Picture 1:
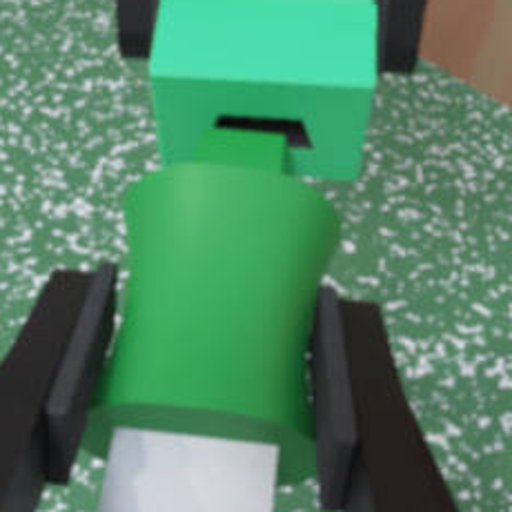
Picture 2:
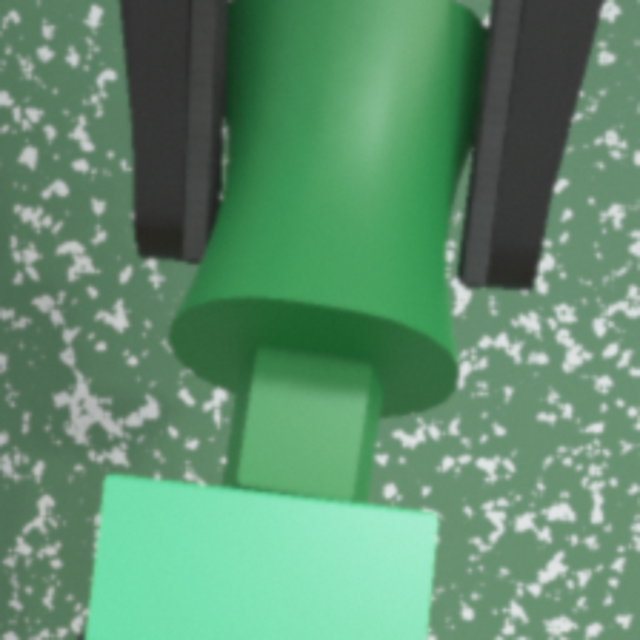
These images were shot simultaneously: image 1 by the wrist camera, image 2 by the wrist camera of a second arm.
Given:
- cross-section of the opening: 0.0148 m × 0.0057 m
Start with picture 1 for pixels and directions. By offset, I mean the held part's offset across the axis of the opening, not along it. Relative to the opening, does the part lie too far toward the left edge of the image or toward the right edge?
It lies too far toward the left edge.
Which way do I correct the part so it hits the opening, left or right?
right
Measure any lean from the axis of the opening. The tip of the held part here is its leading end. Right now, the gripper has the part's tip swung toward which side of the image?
Right
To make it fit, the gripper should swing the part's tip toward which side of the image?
Left
